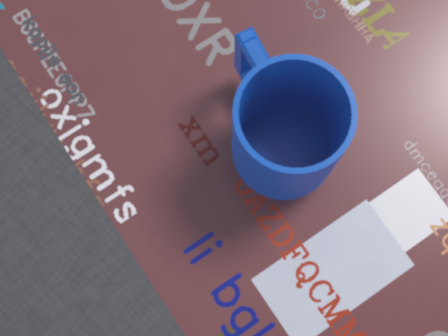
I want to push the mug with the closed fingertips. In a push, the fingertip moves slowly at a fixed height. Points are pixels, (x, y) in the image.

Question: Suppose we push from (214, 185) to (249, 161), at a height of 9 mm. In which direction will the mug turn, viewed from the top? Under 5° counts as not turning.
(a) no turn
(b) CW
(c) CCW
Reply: a
